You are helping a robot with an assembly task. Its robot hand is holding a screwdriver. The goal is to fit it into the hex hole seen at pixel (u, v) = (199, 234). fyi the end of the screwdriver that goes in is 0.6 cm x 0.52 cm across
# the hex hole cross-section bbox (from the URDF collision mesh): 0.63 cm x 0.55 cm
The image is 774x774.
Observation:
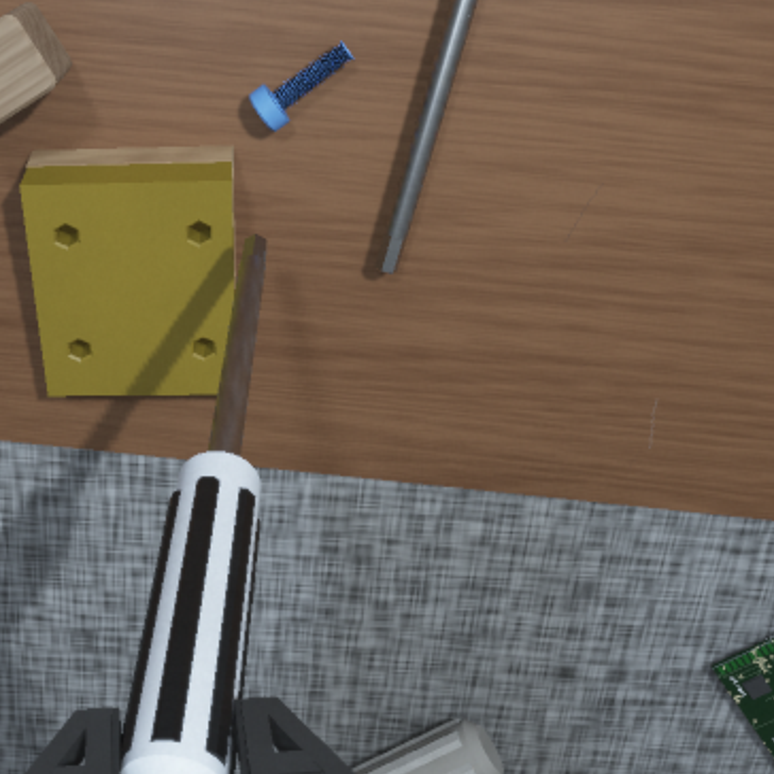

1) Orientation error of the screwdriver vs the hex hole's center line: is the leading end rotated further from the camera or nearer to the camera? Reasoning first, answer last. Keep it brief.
If it were straight, the screwdriver would be seen about 27° from end-on
It's seen about 31° from end-on
Its back end leans 31 - 27 = 4° further from the camera, so its leading end points nearer to the camera
=> Nearer
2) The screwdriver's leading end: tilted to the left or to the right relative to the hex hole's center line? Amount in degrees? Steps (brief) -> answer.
Leading end at (256, 243)
50 mm back along its center line: (236, 370)
If it were straight, that would be at (259, 358)
The difference has a component of 21.9 px to the left
At about 5.04 px/mm, that's 21.9 / 5.04 = 4.3 mm
Its back end leans asin(4.3 / 50) = 5° that way, so its leading end points to the right
=> Right, 5 deg
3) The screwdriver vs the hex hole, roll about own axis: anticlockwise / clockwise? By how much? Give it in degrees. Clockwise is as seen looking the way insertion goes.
0 deg
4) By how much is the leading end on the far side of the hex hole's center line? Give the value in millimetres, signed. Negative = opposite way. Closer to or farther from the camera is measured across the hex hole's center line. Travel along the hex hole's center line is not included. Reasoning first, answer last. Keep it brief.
Leading end at (256, 243), hex hole at (199, 234)
Gap along the axis ≈ 11.9 mm
Pushed straight in, it lands at (255, 222)
Its miss has a component of 13.4 px nearer to the camera
Scale that way ≈ 3.62 px/mm
Offset = 13.4 / 3.62 = 3.7 mm
=> -3.7
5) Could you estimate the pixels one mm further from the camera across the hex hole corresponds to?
3.6
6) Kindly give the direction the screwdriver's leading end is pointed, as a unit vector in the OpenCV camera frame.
[0.14, -0.57, 0.81]
